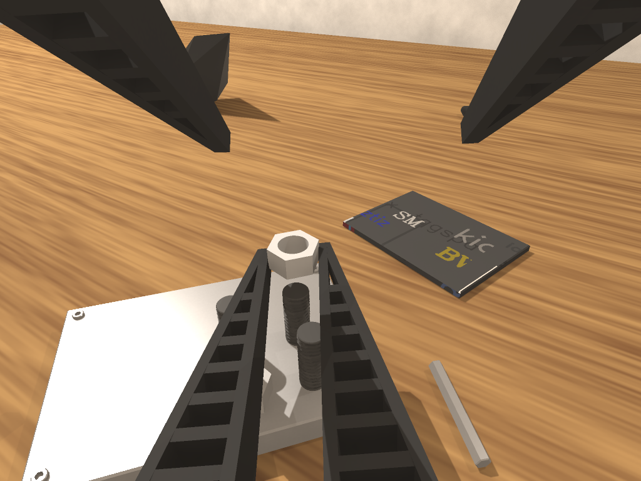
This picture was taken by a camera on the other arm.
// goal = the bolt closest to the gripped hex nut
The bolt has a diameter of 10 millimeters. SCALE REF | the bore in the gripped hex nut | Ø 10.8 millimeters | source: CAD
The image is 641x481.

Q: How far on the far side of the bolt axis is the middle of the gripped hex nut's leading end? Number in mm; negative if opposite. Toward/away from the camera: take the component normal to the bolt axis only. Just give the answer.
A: 4.1

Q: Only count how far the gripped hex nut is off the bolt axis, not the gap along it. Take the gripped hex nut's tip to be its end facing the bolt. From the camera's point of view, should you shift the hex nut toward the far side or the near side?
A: The near side
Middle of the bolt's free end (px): (295, 290)
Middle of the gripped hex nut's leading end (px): (294, 263)
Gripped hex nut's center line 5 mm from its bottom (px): (293, 252)
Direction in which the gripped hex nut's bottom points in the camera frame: [0.02, 0.82, 0.58]
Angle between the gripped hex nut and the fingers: 92°
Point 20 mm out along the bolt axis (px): (293, 244)
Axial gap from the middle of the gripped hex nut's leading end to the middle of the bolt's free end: 9.0 mm
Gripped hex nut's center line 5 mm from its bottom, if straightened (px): (293, 252)
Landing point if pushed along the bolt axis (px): (295, 283)
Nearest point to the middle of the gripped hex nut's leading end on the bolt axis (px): (294, 270)
